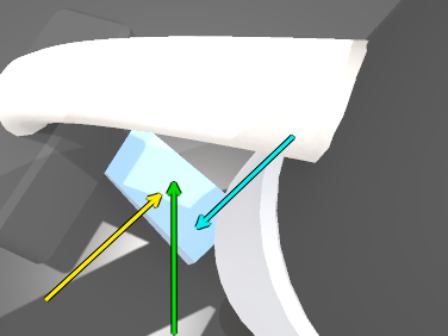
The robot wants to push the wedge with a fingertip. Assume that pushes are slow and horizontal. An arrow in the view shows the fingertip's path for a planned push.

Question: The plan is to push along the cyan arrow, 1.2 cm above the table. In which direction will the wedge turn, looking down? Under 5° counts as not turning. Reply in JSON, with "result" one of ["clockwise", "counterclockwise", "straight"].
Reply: {"result": "clockwise"}
